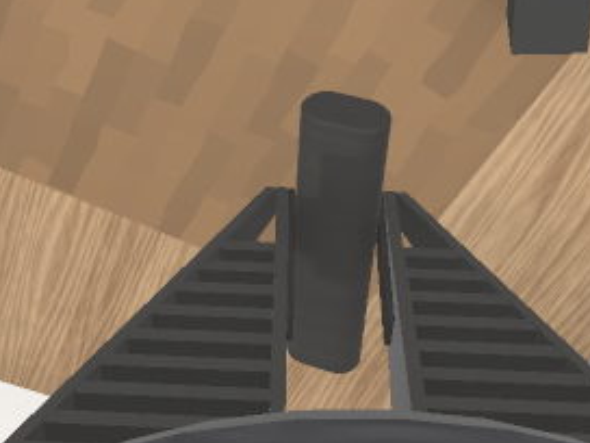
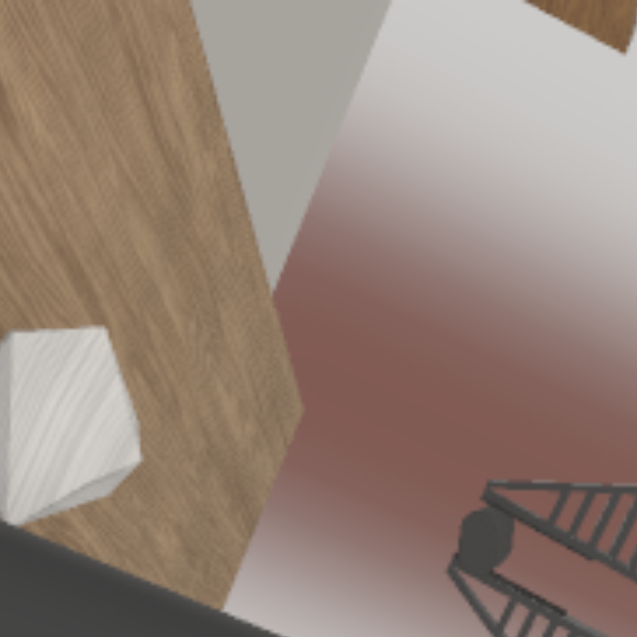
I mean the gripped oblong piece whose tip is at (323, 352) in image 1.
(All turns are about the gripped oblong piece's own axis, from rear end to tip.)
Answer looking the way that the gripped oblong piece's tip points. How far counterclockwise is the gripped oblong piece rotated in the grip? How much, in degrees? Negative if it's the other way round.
-19

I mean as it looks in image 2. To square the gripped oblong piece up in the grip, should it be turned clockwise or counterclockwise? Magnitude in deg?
clockwise, 19°

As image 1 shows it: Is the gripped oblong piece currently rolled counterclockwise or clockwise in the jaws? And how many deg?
clockwise, 19°

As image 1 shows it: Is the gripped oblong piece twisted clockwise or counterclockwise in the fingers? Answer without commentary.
clockwise
